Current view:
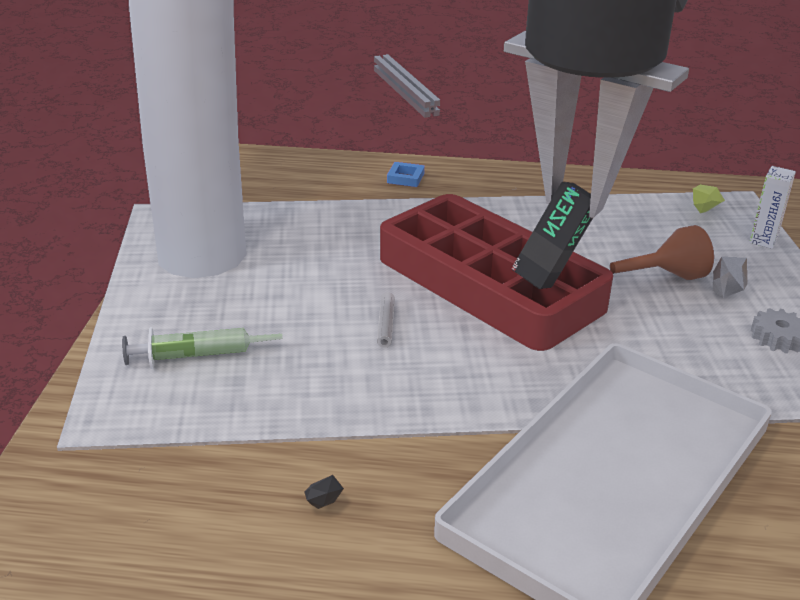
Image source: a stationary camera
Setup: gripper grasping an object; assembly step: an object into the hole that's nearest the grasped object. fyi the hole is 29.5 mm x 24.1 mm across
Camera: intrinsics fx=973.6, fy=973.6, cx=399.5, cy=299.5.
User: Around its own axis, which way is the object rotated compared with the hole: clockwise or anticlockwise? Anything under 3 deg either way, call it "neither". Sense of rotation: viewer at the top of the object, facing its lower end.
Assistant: Anticlockwise
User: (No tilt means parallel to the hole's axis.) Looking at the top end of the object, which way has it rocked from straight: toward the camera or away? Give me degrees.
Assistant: Away from the camera, 16.6°
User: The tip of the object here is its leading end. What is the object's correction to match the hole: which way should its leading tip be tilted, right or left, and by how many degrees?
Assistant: Right, 23.3 degrees
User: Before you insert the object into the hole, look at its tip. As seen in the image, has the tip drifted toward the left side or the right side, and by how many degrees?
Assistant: The left side, 23.3 degrees
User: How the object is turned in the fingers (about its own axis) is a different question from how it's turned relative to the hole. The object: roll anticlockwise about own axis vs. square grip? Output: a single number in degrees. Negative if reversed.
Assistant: -1.2
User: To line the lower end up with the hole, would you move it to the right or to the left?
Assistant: Right
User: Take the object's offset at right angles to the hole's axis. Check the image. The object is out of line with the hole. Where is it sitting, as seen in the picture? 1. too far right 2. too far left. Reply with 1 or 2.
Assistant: 2
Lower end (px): [531, 279]
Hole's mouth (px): [540, 289]
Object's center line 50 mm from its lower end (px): [571, 209]
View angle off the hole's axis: 57.1 deg
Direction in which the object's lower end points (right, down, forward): [-0.45, 0.83, 0.33]
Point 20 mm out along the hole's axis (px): [543, 261]
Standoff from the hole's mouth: 5.8 mm
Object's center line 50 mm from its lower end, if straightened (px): [538, 208]
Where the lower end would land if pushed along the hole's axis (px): [530, 287]
